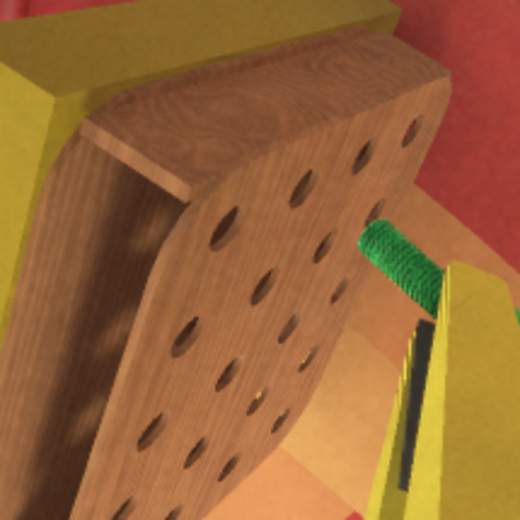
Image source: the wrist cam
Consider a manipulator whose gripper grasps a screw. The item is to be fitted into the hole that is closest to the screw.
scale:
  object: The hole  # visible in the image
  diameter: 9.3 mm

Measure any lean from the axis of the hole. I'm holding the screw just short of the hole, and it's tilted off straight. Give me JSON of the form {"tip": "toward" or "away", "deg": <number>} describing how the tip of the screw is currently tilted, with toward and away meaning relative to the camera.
{"tip": "away", "deg": 14}
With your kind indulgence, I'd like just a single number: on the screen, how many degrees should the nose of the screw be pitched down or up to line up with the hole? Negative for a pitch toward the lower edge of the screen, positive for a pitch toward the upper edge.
-8°
